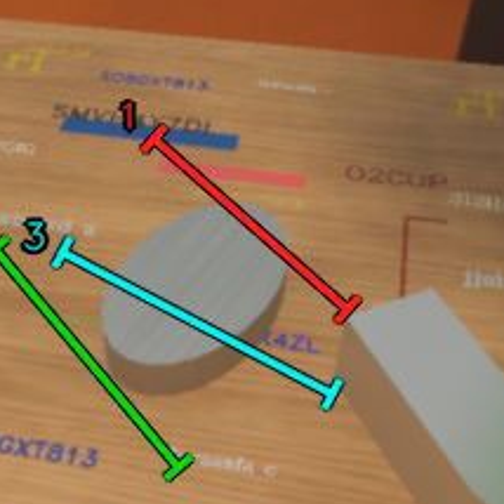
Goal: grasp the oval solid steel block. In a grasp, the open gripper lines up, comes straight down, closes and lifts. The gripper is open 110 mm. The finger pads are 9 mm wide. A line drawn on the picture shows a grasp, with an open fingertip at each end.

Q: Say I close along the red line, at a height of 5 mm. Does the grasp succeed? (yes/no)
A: no
